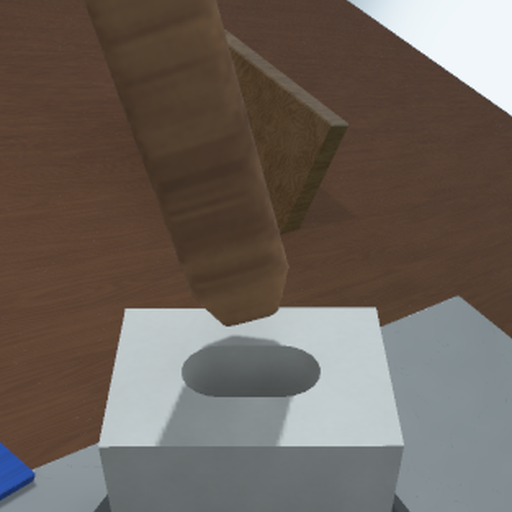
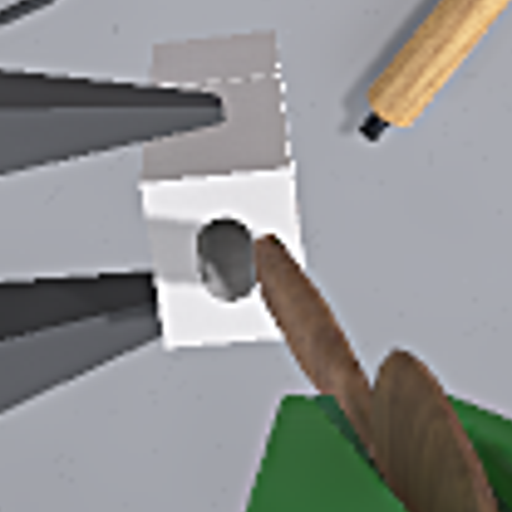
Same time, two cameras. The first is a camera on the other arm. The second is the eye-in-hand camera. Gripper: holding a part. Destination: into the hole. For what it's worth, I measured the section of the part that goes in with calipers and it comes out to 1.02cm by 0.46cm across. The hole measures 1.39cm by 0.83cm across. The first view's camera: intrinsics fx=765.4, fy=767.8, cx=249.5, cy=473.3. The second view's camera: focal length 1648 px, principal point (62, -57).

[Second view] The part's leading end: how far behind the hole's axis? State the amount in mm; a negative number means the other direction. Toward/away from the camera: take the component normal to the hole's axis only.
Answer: -0.5

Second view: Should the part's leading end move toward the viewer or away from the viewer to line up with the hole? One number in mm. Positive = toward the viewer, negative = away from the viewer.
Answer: -0.5

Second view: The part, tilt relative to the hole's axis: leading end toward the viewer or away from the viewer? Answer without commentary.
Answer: away

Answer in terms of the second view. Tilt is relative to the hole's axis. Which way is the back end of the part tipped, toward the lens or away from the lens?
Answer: Toward the lens

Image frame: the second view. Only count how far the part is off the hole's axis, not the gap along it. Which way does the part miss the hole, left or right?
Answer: right

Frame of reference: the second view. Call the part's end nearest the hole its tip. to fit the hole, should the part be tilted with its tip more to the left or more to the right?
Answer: right

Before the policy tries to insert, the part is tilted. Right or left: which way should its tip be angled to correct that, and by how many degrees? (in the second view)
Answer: Right, 6 degrees

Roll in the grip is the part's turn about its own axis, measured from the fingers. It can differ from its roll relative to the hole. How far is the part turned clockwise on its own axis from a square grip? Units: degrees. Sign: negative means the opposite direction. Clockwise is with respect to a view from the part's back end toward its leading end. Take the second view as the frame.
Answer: -8
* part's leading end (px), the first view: (250, 315)
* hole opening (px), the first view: (250, 370)
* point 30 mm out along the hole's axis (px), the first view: (250, 37)
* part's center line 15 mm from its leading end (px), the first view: (204, 171)
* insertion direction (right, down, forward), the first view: [0.00, 0.70, 0.72]
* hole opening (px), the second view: (226, 260)
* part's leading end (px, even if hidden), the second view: (267, 263)
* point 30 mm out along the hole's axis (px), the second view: (229, 368)
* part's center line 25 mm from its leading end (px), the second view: (291, 301)
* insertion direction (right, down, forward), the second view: [0.08, -0.29, 0.95]
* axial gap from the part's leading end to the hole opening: 2.4 mm
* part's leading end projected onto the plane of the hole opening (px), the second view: (267, 255)
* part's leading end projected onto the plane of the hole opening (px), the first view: (250, 334)
